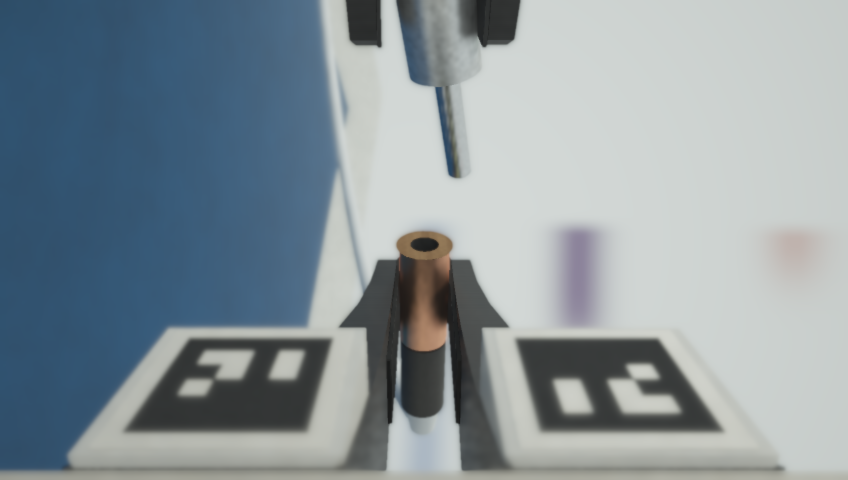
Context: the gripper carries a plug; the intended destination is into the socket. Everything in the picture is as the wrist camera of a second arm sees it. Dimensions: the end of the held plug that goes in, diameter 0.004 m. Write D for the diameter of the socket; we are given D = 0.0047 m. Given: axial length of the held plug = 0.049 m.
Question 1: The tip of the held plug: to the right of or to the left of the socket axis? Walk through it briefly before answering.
Tip at (460, 174), socket at (424, 244)
Gap along the axis ≈ 10.3 mm
Pushed straight in, it lands at (457, 230)
Its miss has a component of 32.7 px right
Scale that way ≈ 5.97 px/mm
Offset = 32.7 / 5.97 = 5.5 mm
Answer: Right
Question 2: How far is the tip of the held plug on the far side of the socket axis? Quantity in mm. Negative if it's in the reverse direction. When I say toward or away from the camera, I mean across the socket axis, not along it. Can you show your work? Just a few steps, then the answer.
Tip at (460, 174), socket at (424, 244)
Gap along the axis ≈ 10.3 mm
Pushed straight in, it lands at (457, 230)
Its miss has a component of 15.3 px to the far side
Scale that way ≈ 2.96 px/mm
Offset = 15.3 / 2.96 = 5.2 mm
Answer: 5.2
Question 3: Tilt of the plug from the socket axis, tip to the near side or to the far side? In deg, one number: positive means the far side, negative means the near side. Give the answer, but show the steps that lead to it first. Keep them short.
If it were straight, the plug would be seen about 66° from end-on
It's seen about 57° from end-on
Its tail end leans 66 - 57 = 9° to the near side, so its tip points to the far side
Answer: 9
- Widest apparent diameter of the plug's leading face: 17 px
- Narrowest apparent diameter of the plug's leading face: 9 px
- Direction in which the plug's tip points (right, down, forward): [0.15, 0.77, 0.62]
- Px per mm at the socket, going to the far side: 3.1
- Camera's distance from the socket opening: 10.0 cm
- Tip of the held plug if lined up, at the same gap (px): (425, 187)
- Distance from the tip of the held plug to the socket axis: 7.5 mm
